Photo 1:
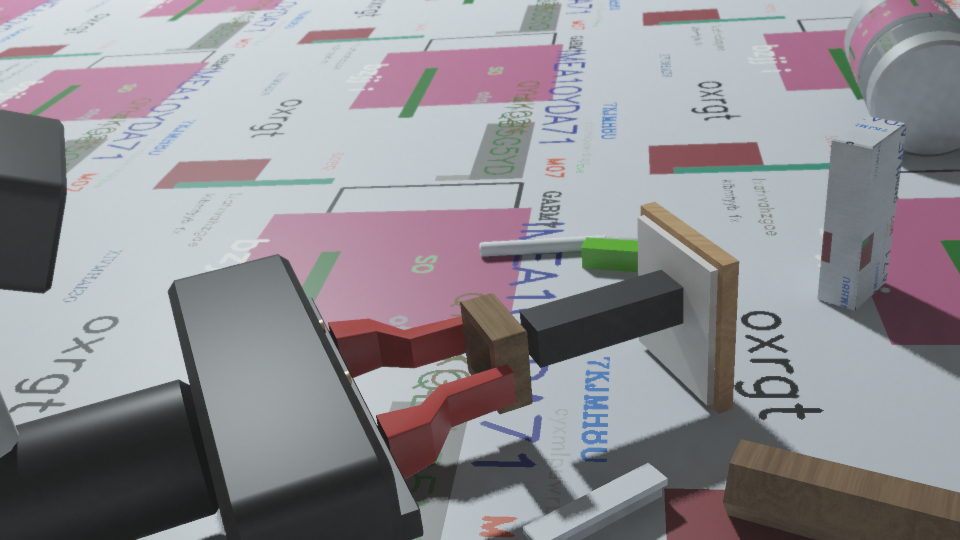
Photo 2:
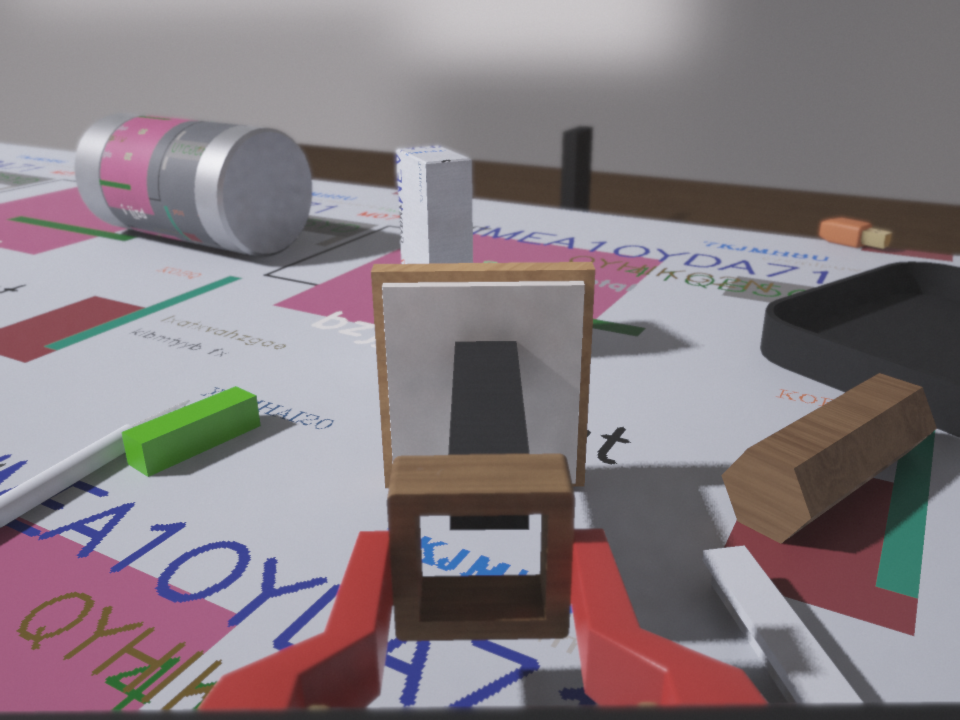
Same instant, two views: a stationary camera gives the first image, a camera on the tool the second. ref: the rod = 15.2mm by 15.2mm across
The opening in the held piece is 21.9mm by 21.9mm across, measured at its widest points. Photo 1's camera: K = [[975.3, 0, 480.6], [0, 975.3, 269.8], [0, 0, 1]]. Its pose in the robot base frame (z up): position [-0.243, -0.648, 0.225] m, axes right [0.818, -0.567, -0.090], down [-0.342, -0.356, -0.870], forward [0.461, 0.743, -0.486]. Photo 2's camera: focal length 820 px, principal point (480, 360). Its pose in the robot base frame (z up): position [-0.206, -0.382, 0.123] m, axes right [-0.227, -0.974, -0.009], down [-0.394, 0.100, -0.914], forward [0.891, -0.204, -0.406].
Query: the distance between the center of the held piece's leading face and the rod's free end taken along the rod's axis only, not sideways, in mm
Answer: 6 mm

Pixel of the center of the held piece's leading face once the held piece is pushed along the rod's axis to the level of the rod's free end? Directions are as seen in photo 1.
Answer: (528, 342)

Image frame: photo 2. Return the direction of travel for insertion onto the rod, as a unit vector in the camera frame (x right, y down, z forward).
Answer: [0.00, -0.41, 0.91]

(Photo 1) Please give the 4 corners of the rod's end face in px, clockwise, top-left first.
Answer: (519, 310), (537, 331), (540, 368), (522, 346)

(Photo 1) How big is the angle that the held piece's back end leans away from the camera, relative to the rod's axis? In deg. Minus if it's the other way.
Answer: 0

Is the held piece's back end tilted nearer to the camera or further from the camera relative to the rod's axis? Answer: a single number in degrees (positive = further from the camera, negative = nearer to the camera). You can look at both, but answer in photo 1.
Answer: 0

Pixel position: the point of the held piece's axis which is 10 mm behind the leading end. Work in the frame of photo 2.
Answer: (481, 561)

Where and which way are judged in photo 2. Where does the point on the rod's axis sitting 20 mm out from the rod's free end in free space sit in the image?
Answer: (491, 564)

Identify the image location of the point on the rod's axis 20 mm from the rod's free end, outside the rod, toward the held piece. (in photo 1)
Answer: (477, 355)

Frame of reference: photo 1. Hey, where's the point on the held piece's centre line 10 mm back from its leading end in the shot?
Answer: (486, 355)

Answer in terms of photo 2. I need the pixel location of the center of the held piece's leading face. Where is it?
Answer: (480, 526)

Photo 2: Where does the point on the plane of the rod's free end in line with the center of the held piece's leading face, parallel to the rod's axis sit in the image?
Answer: (480, 507)

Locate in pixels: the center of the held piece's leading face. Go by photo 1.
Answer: (512, 347)

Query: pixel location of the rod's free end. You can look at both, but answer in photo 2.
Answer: (489, 496)

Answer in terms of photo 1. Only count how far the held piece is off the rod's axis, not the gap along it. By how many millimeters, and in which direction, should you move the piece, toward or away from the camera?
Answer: 3 mm toward the camera

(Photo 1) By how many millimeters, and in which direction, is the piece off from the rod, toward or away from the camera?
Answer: 3 mm away from the camera

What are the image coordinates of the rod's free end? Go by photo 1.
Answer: (529, 339)

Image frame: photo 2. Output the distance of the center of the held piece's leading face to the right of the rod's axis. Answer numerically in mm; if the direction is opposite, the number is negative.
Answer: -2

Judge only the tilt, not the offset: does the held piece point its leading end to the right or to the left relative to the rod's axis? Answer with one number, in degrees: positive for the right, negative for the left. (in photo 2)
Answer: 0
